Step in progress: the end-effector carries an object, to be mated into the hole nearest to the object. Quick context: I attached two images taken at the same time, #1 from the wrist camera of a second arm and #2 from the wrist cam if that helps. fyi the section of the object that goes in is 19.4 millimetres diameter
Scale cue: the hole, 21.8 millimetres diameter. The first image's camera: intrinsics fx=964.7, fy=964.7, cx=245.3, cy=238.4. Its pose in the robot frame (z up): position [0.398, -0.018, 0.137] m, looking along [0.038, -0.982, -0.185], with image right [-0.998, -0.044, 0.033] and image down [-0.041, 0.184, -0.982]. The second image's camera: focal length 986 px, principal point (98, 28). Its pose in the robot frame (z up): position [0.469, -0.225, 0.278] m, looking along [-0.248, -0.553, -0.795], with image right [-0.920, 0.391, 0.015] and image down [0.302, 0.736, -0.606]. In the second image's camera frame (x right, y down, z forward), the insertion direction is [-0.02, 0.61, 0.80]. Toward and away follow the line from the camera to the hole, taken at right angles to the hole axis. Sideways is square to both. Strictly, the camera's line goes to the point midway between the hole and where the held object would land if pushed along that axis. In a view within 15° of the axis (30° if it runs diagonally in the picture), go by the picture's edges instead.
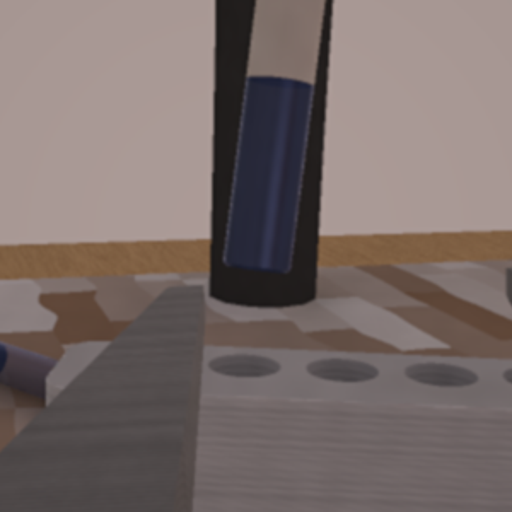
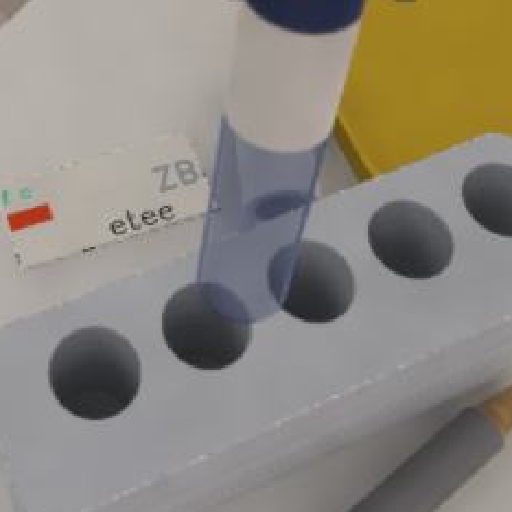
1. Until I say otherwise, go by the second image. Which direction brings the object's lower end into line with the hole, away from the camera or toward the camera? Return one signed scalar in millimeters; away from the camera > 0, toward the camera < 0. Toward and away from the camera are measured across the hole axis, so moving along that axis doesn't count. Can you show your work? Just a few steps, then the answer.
The second image: leading end at (240, 285), hole at (206, 324)
The first image: leading end at (256, 268), hole at (244, 365)
Let g be the gap along the axis, d the offset away from the second image's camera, and s the offset to the right in the second image
s ≈ 4.7 mm
In the second image it looks 10.0 mm out along the axis: 0.37 g + 0.93 d - 0.02 s = 10.0
In the first image it looks 27.7 mm out along the axis: 0.95 g + 0.22 d - 0.22 s = 27.7
Solving: g = 30.5 mm, d = -1.3 mm
Answer: +1.3
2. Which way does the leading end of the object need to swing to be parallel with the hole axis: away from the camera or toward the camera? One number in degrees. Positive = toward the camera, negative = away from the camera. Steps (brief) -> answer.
Leading end at (240, 285)
50 mm back along its center line: (274, 126)
If it were straight, that would be at (278, 170)
The difference has a component of 43.9 px away from the camera
At about 4.79 px/mm, that's 43.9 / 4.79 = 9.2 mm
Its upper end leans asin(9.2 / 50) = 11° that way, so its leading end points toward the camera
Answer: -11
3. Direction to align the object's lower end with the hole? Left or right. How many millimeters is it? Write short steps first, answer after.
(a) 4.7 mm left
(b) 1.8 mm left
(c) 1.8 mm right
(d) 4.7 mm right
Leading end at (240, 285), hole at (206, 324)
Gap along the axis ≈ 30.5 mm
Pushed straight in, it lands at (224, 336)
Its miss has a component of 20.1 px right
Scale that way ≈ 4.26 px/mm
Offset = 20.1 / 4.26 = 4.7 mm
Answer: a
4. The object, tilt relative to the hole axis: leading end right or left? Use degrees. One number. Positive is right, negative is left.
+3
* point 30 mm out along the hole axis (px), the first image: (247, 267)
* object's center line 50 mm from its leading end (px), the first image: (278, 96)
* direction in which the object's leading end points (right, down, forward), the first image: [-0.13, 0.99, 0.02]
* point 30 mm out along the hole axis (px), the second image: (220, 273)
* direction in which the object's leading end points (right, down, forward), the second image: [-0.03, 0.75, 0.66]
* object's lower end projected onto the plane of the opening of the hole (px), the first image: (252, 370)
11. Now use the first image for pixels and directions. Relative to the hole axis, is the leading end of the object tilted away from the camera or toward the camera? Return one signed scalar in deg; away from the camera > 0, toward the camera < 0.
-10
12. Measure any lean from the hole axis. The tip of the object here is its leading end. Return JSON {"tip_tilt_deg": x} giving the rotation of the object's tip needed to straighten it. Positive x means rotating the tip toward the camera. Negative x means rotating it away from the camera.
{"tip_tilt_deg": -10}
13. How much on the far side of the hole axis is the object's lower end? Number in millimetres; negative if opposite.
-4.2
